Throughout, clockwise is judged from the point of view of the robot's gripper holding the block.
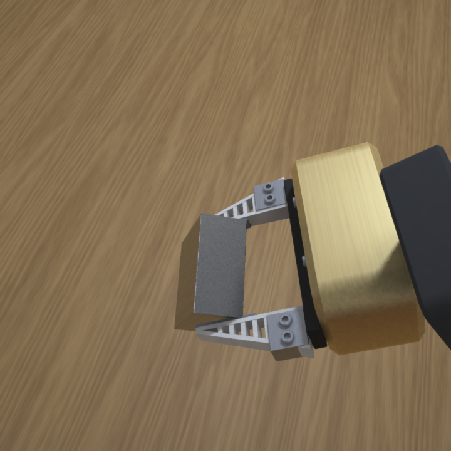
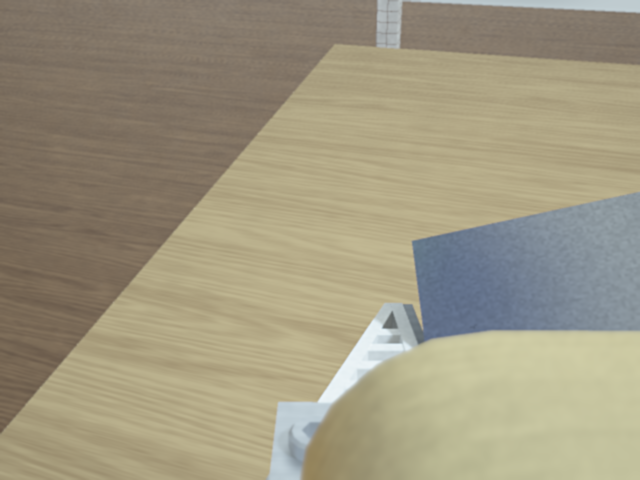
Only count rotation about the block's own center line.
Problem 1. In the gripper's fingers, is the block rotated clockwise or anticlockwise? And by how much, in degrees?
anticlockwise, 20 degrees
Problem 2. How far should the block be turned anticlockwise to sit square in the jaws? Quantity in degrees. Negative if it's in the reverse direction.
-20
